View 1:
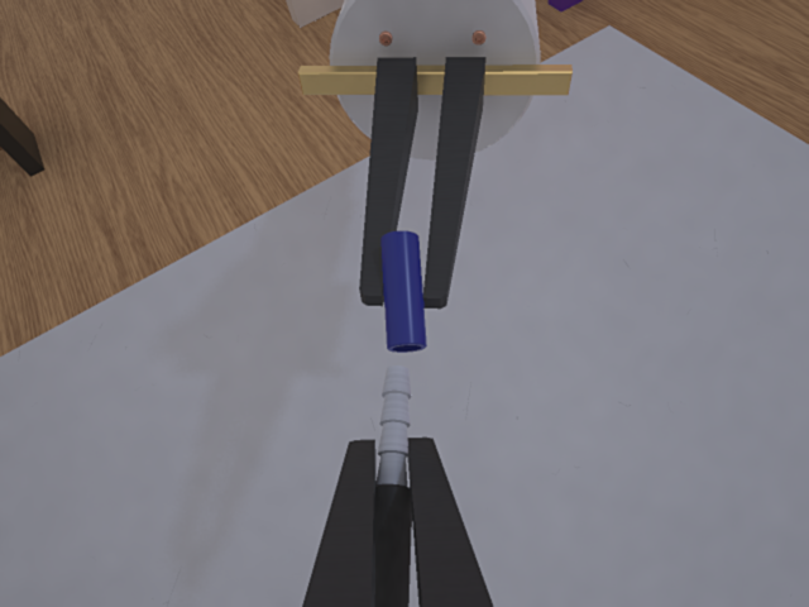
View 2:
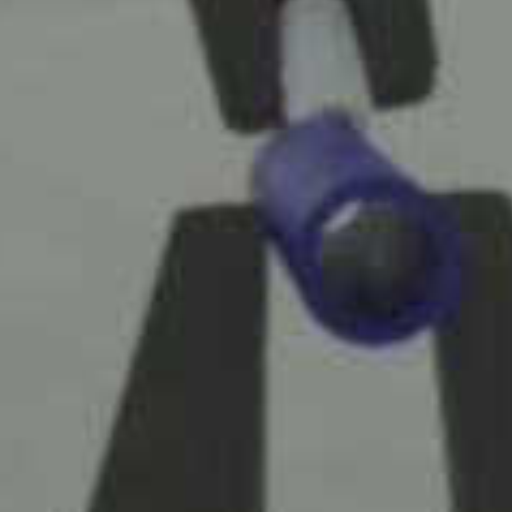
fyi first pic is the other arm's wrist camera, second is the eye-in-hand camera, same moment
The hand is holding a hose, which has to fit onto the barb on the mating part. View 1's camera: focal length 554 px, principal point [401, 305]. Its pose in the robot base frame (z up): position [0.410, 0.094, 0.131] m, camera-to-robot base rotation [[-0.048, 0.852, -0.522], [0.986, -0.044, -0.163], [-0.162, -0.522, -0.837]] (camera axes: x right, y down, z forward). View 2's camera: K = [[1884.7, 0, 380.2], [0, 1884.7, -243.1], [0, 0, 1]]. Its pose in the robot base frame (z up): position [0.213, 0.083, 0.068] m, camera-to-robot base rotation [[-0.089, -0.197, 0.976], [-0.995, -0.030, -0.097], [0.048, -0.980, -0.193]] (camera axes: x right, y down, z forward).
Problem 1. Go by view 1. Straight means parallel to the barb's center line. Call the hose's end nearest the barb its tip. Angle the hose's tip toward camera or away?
toward
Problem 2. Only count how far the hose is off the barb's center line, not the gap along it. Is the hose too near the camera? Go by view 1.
No
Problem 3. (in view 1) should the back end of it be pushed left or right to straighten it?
right
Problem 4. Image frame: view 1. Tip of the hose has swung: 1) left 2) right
2
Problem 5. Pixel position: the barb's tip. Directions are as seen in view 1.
[397, 370]
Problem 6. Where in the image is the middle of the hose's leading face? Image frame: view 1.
[406, 348]
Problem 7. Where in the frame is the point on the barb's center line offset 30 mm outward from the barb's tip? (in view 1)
[403, 268]
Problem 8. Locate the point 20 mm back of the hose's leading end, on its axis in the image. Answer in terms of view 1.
[402, 274]
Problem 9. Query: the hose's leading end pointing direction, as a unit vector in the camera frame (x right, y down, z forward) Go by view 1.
[0.06, 0.96, -0.29]
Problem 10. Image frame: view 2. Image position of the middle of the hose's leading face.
[314, 184]
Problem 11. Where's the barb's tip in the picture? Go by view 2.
[333, 135]
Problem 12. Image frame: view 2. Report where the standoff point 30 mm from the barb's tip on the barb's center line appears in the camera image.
[364, 312]
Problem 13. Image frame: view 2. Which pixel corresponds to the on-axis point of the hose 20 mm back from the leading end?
[353, 231]
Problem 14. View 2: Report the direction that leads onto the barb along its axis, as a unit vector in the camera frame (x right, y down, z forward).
[-0.09, -0.18, 0.98]
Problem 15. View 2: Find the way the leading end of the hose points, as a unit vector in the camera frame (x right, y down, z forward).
[-0.16, 0.07, 0.98]
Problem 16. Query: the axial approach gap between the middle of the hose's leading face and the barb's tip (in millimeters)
6
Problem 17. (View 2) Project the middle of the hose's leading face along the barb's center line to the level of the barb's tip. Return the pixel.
[310, 151]
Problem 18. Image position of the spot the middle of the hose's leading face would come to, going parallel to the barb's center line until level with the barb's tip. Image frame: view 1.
[405, 372]
